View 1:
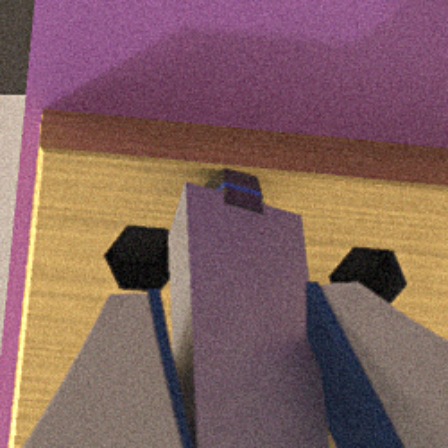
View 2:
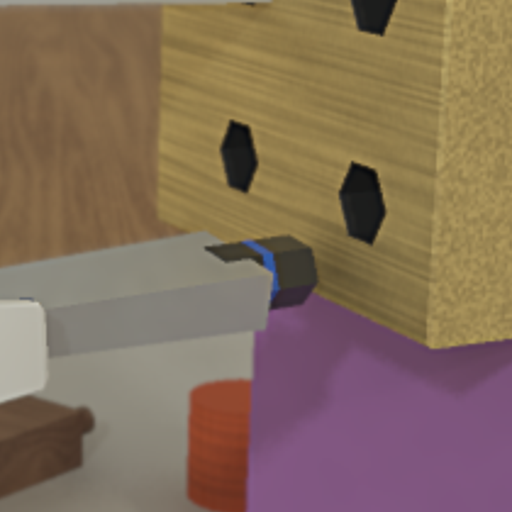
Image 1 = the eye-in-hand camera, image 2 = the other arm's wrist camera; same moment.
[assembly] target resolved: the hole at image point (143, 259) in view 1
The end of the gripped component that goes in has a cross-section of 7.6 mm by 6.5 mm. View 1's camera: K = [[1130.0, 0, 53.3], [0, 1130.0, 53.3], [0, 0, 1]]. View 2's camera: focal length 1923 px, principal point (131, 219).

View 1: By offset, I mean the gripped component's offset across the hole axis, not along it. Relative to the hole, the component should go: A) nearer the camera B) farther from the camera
B
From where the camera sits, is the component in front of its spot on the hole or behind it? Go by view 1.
in front
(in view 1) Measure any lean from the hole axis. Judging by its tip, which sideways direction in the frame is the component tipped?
Right
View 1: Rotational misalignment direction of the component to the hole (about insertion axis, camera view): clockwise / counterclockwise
clockwise
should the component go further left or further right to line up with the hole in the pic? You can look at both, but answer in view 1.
further left
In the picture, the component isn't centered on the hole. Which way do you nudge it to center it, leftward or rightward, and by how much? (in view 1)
Leftward, 11.2 mm
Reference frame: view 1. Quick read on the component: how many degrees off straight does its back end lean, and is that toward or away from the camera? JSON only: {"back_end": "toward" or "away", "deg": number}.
{"back_end": "toward", "deg": 3}
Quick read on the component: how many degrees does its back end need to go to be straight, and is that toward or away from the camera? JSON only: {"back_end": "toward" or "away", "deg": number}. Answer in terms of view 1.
{"back_end": "away", "deg": 3}
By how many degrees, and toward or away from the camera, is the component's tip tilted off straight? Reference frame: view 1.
3 degrees, away from the camera.
